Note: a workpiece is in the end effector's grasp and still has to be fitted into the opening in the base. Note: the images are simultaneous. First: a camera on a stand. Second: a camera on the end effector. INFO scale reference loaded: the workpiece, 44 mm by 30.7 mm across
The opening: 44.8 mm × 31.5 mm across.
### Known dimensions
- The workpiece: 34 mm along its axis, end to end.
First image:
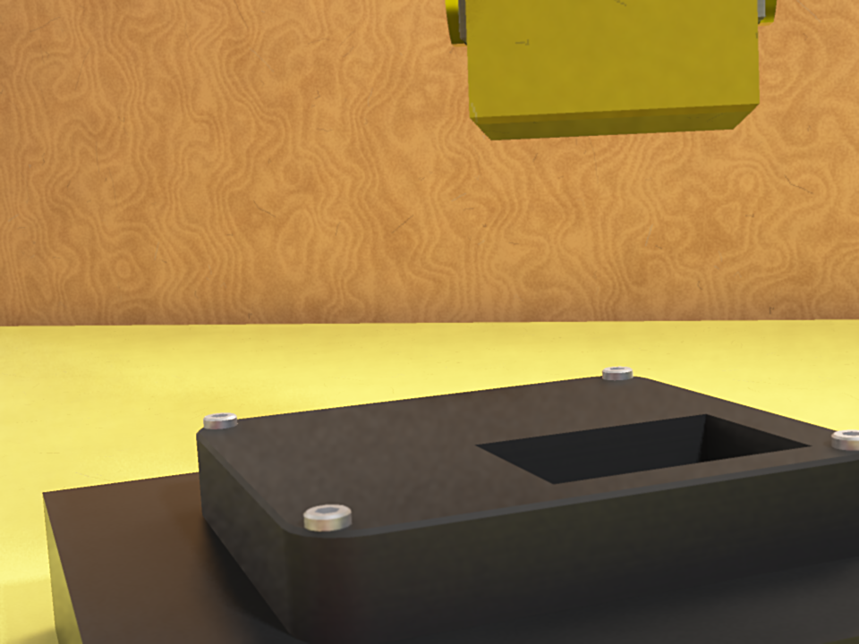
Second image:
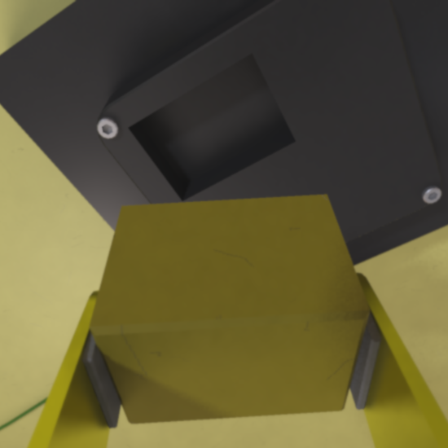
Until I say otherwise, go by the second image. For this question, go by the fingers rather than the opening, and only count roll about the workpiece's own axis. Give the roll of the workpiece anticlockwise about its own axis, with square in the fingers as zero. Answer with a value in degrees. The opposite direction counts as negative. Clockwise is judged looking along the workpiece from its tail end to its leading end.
0.0
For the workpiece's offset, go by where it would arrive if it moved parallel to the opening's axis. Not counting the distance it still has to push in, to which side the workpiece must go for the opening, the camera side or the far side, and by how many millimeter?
To the camera side, 8.5 mm.
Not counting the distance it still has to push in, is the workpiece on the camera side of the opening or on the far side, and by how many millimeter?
On the far side, 8.5 mm.
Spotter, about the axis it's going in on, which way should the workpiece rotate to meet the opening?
Counterclockwise
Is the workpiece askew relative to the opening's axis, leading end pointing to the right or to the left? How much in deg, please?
0.7 deg right
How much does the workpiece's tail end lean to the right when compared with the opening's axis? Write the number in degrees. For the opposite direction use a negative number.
-0.7
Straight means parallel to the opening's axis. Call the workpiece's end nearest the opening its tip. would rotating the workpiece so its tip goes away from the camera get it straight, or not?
yes
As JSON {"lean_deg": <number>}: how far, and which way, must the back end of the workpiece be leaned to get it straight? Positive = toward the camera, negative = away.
{"lean_deg": 4.6}
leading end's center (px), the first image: [611, 127]
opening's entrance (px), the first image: [637, 445]
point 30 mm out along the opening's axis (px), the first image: [630, 262]
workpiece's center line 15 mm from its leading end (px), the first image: [609, 35]
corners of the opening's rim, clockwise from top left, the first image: [474, 444], [706, 413], [812, 446], [553, 484]
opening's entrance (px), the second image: [213, 134]
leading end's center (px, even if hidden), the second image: [227, 250]
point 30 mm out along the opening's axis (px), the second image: [215, 177]
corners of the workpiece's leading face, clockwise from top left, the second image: [127, 206], [321, 195], [310, 286], [149, 296]
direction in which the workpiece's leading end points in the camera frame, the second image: [-0.05, -0.65, 0.76]
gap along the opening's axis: 51.7 mm
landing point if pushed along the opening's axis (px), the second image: [221, 158]
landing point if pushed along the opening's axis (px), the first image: [624, 434]
